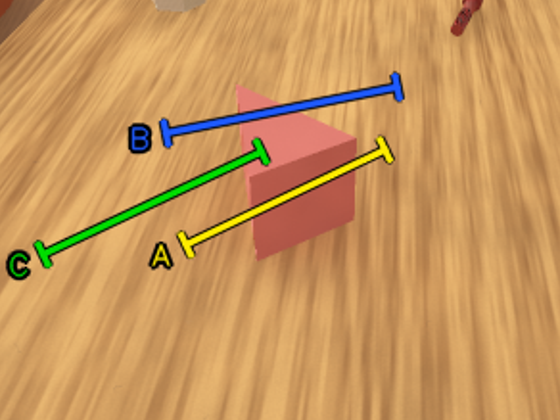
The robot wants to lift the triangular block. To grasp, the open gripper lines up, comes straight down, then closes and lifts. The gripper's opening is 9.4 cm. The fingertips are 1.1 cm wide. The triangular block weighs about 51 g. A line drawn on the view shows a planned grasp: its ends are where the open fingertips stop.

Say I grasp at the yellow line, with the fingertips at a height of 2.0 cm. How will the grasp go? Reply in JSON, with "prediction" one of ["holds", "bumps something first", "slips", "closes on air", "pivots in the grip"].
{"prediction": "holds"}
